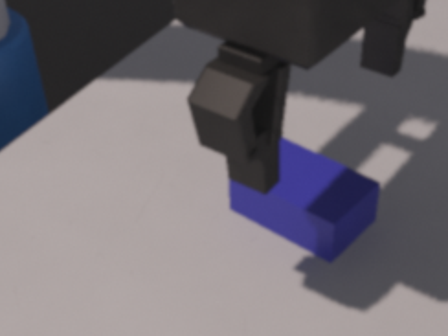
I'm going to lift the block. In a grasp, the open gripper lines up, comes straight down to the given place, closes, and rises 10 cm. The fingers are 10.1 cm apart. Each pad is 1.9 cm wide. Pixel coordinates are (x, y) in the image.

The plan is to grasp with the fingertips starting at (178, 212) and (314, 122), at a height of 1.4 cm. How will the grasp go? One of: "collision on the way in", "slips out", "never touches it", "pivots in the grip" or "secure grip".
secure grip
